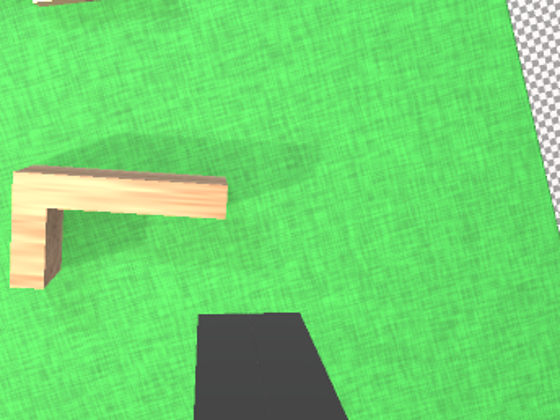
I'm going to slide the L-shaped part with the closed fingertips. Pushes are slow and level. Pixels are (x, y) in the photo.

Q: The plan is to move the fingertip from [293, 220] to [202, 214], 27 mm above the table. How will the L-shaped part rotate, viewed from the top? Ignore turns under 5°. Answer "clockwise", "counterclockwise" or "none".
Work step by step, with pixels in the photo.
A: In the photo, it goes mostly left.
The center of mass is at [100, 204]. Projected to the push's height, it's at [96, 208].
The push's line passes through the center of mass.
Pushing left, through the center of mass, slides it with almost no turn.
Answer: none
